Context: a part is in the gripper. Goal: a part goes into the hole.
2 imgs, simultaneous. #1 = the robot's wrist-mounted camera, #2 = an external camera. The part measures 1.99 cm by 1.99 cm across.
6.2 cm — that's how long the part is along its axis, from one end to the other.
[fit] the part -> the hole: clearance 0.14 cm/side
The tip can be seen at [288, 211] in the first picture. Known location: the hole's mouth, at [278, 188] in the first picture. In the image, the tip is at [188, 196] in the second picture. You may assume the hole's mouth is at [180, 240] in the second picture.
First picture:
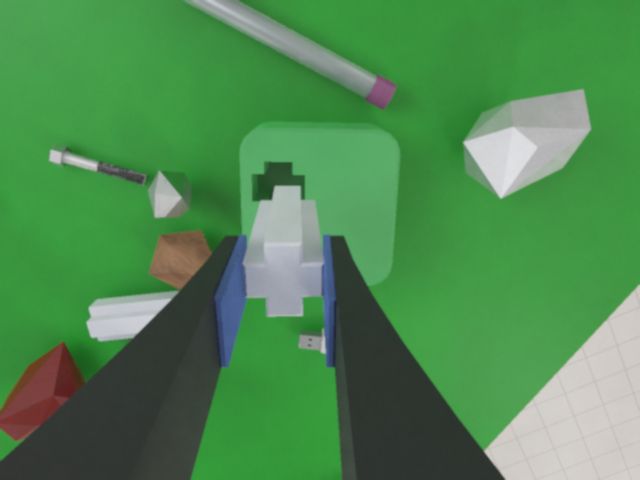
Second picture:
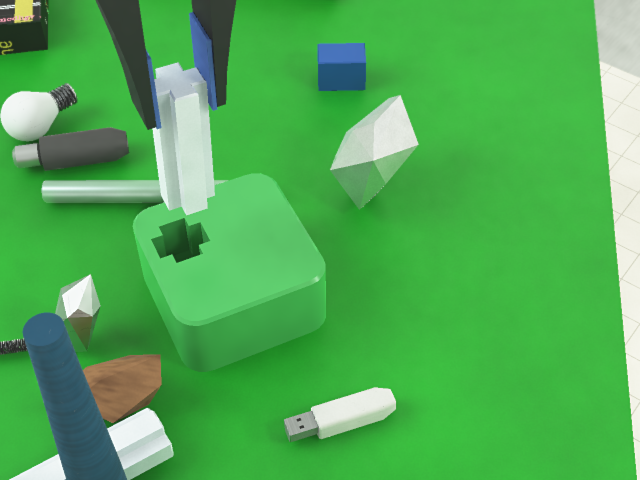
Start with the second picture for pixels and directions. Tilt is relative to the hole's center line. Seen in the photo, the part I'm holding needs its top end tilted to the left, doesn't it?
Yes
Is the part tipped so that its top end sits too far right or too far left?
right
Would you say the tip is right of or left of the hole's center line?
Right
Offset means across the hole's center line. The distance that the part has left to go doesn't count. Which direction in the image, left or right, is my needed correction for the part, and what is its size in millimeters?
Left, 6.0 mm
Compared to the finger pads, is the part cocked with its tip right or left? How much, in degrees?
Left, 2°
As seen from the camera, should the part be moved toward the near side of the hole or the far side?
far
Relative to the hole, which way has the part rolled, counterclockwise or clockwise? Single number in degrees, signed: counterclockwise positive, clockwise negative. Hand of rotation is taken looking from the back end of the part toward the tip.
1
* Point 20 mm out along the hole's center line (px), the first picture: [274, 199]
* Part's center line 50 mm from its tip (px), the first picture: [284, 262]
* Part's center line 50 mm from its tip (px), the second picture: [178, 105]
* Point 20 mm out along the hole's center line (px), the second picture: [175, 208]
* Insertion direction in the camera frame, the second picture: [0.01, 0.65, 0.76]
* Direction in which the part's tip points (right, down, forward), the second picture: [-0.02, 0.65, 0.76]
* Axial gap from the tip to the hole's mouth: 27.2 mm
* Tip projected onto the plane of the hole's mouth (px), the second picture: [194, 240]
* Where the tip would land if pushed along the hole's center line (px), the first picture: [291, 194]
